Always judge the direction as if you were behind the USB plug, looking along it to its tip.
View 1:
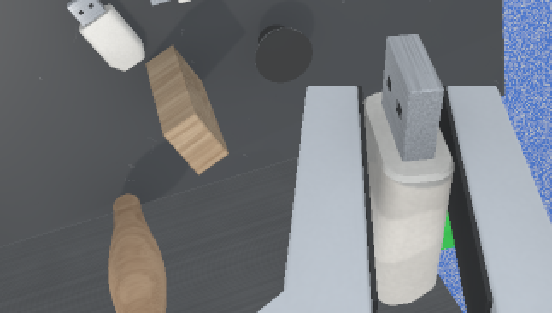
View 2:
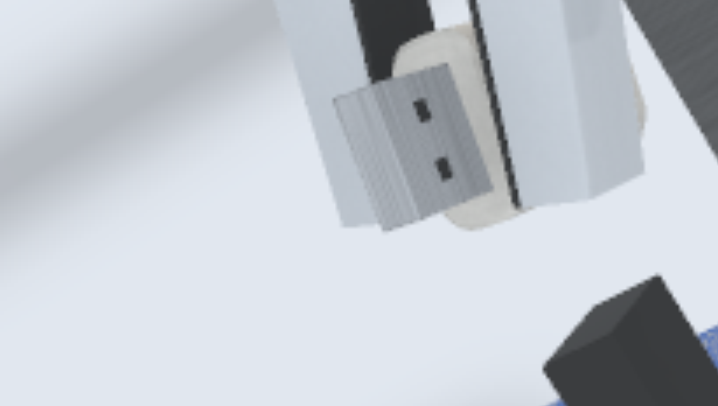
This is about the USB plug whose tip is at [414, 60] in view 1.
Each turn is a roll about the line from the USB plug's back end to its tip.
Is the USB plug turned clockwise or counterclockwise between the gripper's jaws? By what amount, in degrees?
10 deg clockwise

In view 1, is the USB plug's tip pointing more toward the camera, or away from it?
Toward
